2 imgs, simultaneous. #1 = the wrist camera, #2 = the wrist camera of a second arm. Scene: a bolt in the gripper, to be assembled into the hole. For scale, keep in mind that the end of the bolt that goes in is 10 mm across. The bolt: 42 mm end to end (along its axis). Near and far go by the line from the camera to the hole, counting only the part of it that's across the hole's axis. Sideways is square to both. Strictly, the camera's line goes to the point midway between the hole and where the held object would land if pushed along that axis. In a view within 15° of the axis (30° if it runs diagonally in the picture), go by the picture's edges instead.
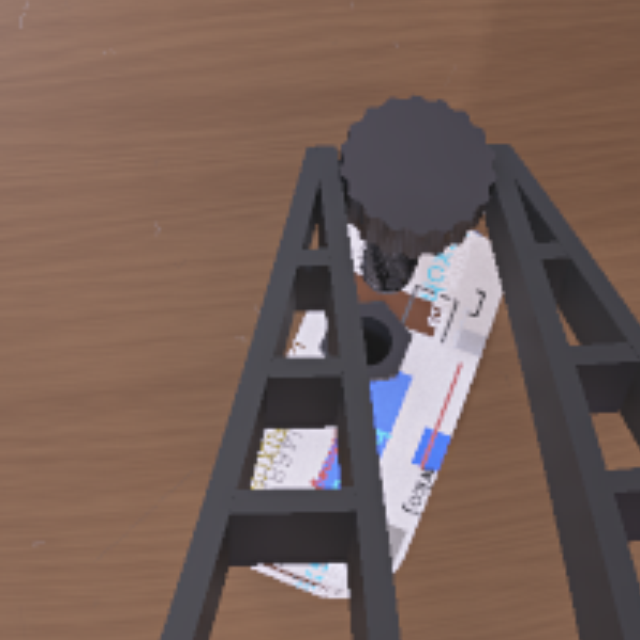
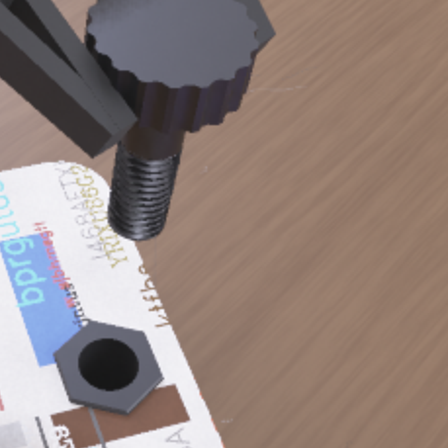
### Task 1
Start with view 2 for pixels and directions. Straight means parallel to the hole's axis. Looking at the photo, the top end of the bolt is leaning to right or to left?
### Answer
right
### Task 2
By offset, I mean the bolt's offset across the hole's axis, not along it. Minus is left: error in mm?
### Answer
1.6 mm
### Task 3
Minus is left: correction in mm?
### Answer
-1.6 mm
